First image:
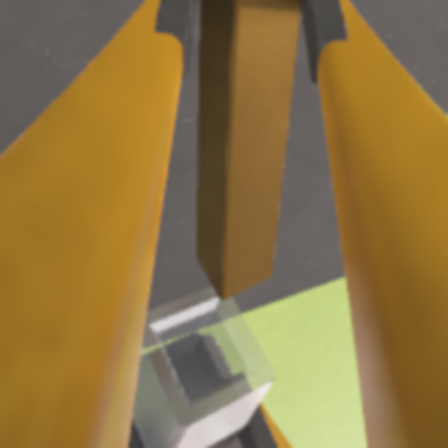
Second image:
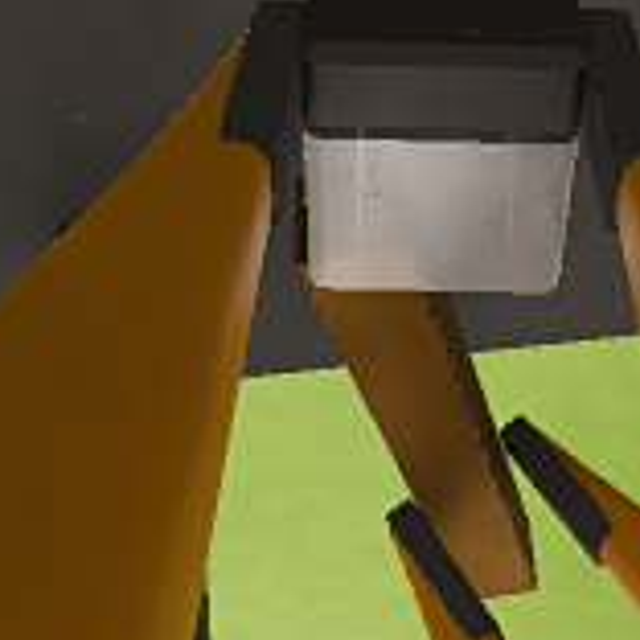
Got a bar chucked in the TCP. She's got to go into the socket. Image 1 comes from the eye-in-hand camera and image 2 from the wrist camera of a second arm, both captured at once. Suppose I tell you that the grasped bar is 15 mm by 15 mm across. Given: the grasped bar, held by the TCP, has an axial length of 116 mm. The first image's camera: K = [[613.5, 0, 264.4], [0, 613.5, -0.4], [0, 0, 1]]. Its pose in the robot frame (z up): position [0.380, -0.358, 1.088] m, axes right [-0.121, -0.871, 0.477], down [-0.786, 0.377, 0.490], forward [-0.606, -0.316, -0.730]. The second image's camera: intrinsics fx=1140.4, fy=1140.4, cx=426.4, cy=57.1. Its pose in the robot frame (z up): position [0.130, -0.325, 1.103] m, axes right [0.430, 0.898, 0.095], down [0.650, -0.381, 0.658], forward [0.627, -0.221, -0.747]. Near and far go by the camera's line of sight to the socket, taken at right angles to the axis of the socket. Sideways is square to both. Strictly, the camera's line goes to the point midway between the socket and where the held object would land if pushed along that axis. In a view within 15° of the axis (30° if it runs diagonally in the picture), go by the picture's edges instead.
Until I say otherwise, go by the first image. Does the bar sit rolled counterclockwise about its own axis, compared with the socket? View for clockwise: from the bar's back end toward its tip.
no
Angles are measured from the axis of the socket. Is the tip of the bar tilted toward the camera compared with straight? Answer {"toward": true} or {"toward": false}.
{"toward": false}
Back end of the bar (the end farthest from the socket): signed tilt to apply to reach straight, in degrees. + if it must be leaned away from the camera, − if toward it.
6°
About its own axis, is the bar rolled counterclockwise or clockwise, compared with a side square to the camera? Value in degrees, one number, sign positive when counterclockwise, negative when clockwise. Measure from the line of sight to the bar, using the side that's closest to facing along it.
31
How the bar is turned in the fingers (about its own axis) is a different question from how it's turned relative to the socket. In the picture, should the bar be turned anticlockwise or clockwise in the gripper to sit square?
clockwise
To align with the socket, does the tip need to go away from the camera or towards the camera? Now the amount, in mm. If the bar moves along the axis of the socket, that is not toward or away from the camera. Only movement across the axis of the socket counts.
towards, 15.1 mm
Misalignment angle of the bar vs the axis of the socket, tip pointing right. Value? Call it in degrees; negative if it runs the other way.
15
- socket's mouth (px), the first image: (204, 347)
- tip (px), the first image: (233, 265)
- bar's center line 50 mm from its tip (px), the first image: (243, 112)
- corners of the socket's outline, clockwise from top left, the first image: (158, 328), (217, 304), (250, 366), (190, 397)
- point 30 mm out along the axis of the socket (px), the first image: (245, 270)
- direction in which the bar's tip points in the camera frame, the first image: [-0.06, 0.87, 0.49]
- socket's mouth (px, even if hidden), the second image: (434, 203)
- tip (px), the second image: (349, 210)
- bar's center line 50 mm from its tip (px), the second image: (428, 396)
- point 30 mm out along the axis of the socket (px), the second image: (426, 369)
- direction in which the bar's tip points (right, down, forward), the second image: [-0.21, -0.70, -0.69]
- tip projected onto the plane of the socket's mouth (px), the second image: (348, 140)
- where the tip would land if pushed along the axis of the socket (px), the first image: (219, 293)
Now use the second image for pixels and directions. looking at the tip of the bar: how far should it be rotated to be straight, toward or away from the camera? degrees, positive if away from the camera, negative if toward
+9°
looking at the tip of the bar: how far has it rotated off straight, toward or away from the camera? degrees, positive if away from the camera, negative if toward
-9°
